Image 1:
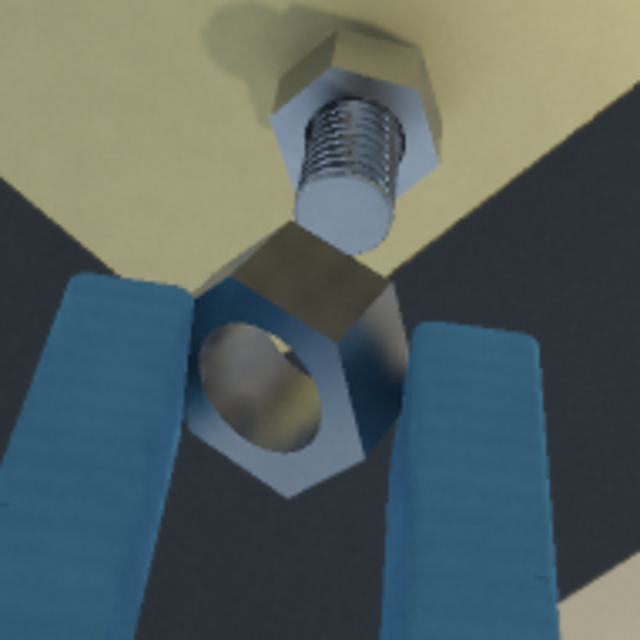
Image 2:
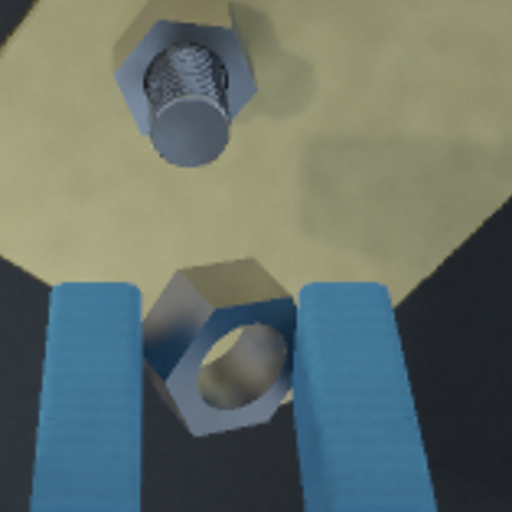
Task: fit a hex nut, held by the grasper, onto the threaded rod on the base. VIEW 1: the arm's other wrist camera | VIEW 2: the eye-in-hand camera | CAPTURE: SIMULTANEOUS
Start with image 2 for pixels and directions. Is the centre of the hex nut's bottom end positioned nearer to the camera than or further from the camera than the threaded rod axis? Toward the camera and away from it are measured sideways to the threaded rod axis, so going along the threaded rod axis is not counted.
Further
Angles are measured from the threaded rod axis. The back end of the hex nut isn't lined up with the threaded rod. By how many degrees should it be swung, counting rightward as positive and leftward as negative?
-25.0°
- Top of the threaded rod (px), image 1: (342, 216)
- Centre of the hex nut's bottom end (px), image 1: (319, 325)
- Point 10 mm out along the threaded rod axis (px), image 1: (332, 283)
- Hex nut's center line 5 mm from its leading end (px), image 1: (284, 361)
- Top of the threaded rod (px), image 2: (190, 133)
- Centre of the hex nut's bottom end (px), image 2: (204, 325)
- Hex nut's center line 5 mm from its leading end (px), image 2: (226, 350)
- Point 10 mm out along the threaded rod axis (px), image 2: (194, 176)
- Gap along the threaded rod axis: 26.4 mm
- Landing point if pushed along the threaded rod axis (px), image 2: (192, 198)
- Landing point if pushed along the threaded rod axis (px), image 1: (350, 138)
